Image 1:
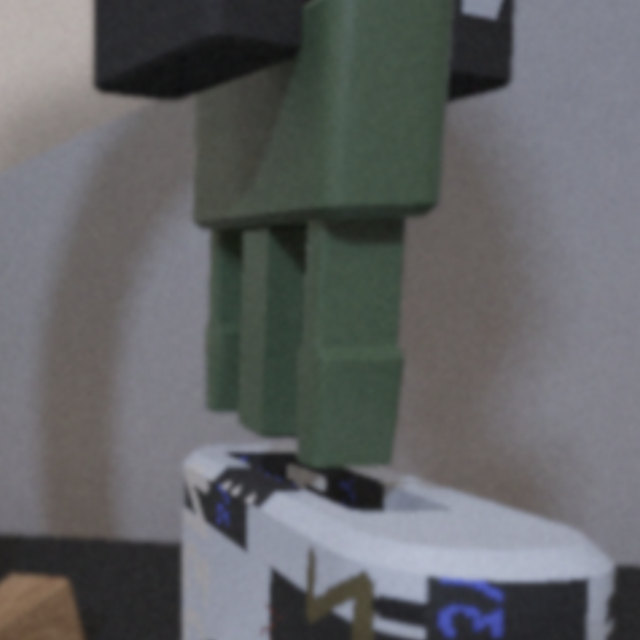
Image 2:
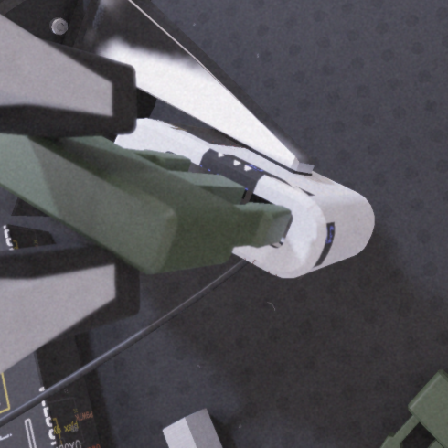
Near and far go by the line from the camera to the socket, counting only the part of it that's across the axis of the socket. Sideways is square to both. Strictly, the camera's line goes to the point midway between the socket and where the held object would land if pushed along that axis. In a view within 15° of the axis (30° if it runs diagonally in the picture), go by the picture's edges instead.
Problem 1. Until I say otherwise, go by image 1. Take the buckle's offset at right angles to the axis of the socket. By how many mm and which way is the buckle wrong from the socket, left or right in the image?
3.3 mm left
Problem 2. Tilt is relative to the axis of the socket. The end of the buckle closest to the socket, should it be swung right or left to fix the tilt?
It should be swung right.
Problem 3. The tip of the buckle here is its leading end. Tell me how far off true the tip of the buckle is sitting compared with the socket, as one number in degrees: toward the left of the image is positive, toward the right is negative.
2°
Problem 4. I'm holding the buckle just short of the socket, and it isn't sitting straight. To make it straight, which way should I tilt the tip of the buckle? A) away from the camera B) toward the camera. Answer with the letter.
B
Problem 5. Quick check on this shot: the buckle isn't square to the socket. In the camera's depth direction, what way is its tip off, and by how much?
Away from the camera, 5°
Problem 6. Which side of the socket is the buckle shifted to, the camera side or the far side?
The far side, 2.6 mm.
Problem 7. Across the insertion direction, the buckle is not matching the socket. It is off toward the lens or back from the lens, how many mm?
Back from the lens, 2.6 mm.
